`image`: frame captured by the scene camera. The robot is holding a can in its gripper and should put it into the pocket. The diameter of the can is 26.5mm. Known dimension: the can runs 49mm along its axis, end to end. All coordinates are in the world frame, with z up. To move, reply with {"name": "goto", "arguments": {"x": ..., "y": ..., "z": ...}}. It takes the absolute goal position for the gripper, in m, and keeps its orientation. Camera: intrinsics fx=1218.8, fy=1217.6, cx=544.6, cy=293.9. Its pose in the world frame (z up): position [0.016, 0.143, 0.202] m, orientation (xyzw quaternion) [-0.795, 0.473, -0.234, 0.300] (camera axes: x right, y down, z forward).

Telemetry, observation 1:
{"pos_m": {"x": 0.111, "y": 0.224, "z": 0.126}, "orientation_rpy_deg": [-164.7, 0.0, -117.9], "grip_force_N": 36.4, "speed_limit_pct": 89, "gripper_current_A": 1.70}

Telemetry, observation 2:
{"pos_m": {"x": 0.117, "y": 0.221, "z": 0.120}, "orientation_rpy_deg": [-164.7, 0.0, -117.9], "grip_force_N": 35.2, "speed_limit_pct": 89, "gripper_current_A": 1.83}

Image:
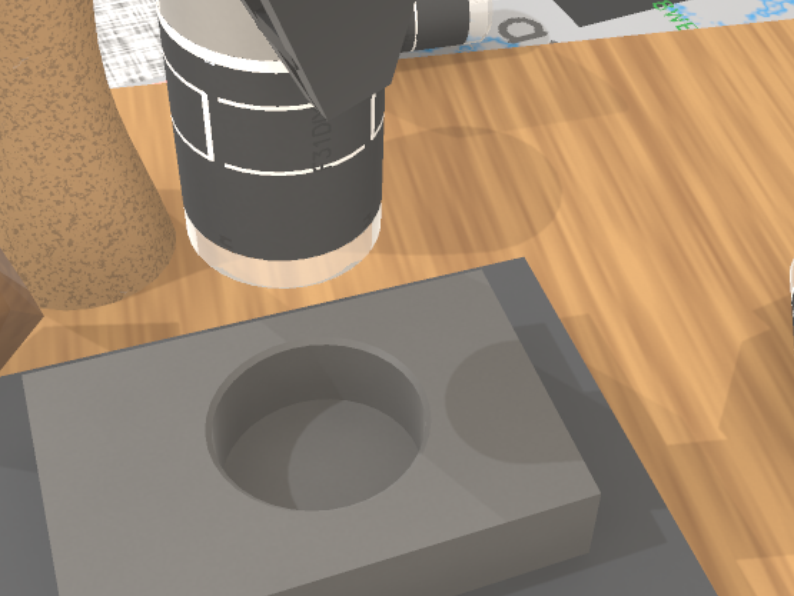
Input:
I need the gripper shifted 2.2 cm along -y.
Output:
{"name": "goto", "arguments": {"x": 0.117, "y": 0.199, "z": 0.120}}

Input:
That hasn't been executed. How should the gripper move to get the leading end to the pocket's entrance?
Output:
{"name": "goto", "arguments": {"x": 0.120, "y": 0.219, "z": 0.075}}
